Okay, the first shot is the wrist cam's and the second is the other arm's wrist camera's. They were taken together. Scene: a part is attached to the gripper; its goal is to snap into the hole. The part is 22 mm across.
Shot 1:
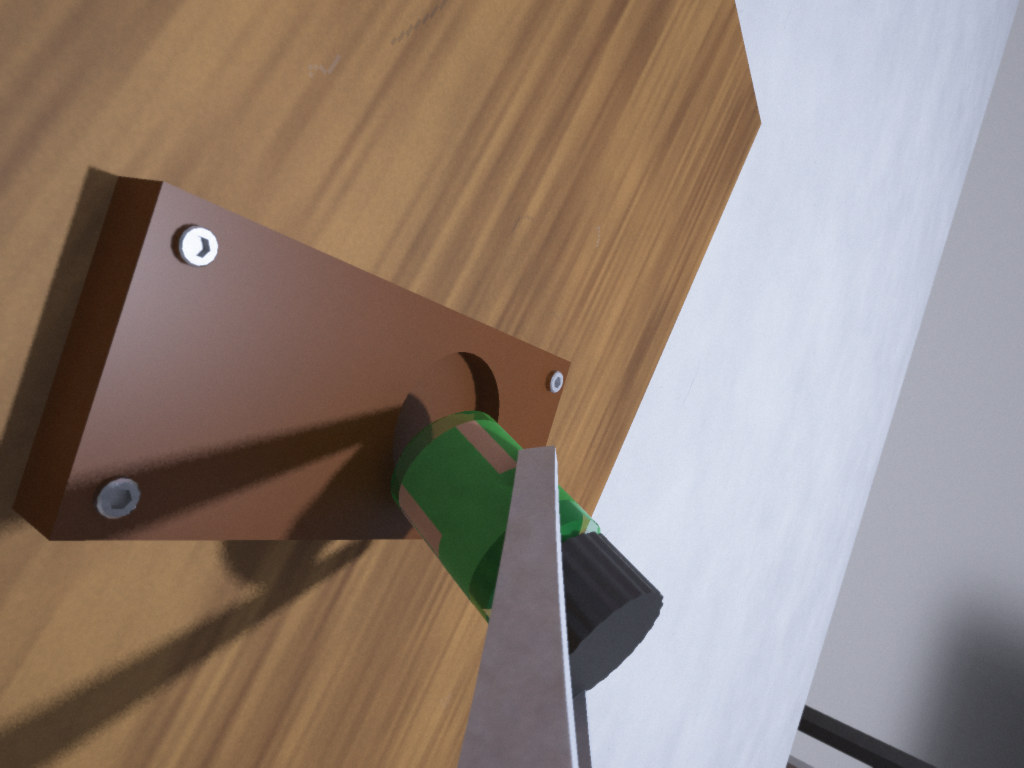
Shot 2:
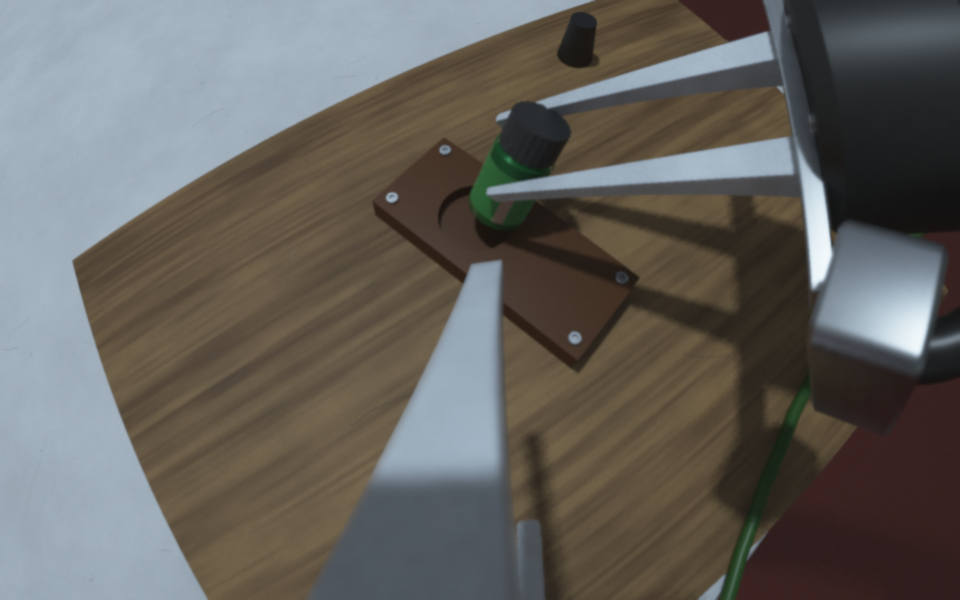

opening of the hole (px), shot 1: (450, 428)
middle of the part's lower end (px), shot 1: (440, 455)
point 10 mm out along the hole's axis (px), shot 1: (492, 443)
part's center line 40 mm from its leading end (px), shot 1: (591, 628)
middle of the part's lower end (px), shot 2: (494, 211)
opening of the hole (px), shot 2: (476, 217)
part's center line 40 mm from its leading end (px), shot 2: (537, 128)
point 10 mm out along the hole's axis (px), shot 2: (477, 202)
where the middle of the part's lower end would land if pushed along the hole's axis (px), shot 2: (493, 216)
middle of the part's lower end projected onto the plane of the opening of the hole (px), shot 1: (426, 449)
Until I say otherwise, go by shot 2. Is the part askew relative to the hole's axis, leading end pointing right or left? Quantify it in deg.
left, 15°
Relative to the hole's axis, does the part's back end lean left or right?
right
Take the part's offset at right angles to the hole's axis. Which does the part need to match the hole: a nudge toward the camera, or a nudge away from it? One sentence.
It needs a nudge toward the camera.
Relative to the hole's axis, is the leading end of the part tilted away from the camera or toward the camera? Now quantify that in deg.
toward, 16°
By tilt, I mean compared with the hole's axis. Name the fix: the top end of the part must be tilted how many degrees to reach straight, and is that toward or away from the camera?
16 degrees toward the camera
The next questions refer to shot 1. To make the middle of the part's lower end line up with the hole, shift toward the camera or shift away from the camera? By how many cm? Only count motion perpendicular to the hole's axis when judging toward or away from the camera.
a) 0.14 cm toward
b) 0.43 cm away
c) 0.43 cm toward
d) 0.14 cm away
b
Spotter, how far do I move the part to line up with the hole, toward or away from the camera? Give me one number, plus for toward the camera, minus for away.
-4.3 mm
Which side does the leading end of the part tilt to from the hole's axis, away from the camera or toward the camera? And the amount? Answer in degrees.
away, 1°
